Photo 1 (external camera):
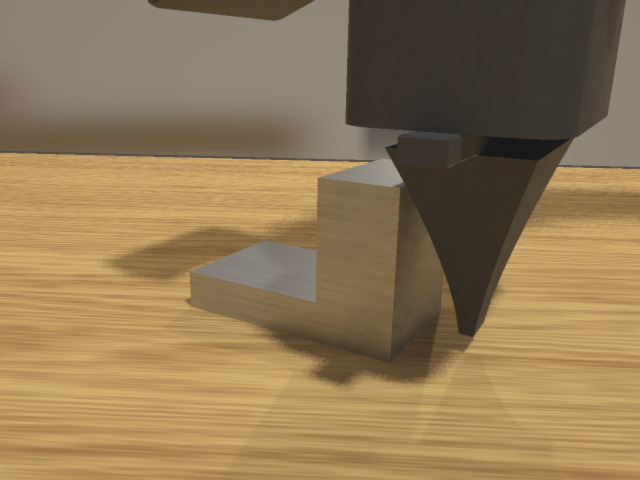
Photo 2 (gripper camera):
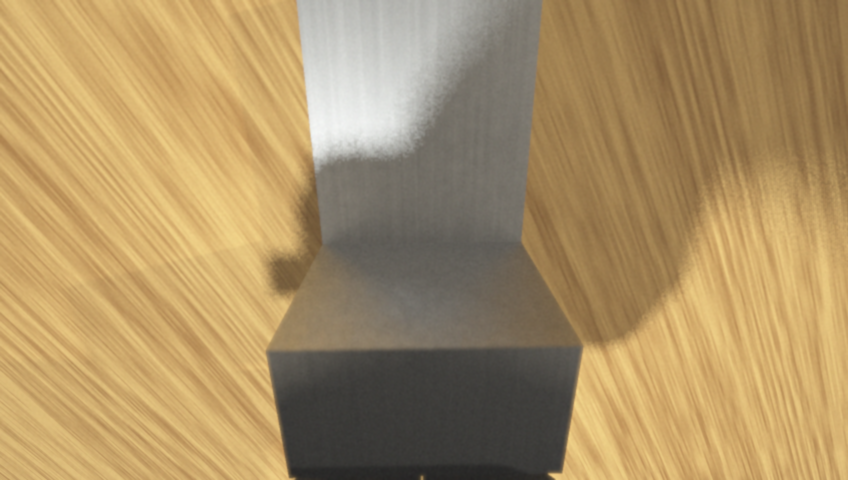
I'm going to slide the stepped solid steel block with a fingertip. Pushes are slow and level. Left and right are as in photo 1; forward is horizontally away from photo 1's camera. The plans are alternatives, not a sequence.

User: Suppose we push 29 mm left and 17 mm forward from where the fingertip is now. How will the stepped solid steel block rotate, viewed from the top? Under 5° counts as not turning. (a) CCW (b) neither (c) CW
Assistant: b

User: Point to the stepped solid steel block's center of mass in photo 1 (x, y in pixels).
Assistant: [349, 263]

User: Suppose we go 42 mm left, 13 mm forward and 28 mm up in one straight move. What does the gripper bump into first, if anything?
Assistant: The stepped solid steel block

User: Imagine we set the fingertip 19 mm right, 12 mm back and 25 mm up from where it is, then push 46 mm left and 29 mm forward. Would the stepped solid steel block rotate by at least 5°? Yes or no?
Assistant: No

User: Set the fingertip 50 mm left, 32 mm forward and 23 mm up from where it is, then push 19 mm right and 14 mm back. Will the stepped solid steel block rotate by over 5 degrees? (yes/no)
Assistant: no
